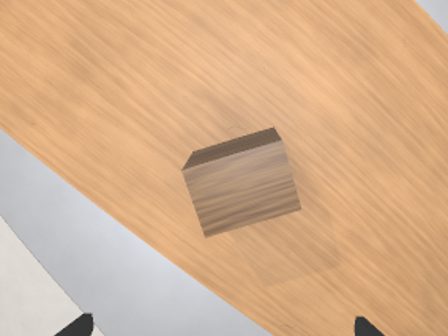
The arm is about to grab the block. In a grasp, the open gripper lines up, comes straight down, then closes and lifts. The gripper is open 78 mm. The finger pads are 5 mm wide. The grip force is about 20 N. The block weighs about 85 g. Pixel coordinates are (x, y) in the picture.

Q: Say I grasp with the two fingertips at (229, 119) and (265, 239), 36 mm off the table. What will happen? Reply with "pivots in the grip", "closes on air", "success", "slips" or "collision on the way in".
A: success
